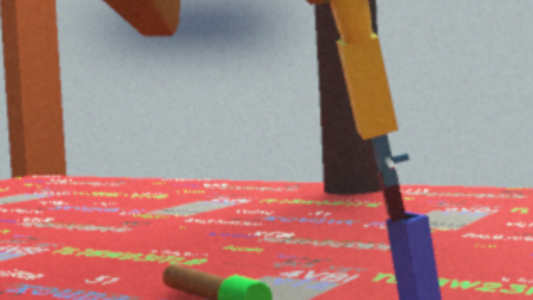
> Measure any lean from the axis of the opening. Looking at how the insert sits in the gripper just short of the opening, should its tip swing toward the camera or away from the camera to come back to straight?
Its tip should swing 7.2° toward the camera.

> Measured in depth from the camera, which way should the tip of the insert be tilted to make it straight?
Toward the camera

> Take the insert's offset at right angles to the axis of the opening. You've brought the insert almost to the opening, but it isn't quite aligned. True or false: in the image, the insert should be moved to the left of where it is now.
False

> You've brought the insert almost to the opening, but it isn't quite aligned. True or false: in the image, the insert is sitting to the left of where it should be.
True

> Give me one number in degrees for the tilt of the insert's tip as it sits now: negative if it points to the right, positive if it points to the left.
-3.0°

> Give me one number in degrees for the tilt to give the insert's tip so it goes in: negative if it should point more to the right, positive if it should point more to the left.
+3.0°

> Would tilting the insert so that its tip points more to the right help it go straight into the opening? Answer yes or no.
no
